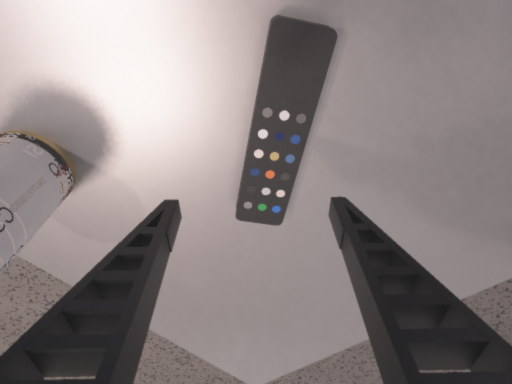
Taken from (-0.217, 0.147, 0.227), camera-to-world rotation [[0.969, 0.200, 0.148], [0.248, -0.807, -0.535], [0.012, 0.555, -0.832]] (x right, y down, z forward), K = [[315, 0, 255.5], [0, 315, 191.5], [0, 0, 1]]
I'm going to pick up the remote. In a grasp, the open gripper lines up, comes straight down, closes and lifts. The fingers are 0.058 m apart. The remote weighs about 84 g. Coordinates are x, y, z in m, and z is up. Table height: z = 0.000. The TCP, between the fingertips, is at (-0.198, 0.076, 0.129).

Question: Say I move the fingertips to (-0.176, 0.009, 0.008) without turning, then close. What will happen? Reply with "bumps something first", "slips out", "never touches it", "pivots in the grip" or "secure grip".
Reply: secure grip
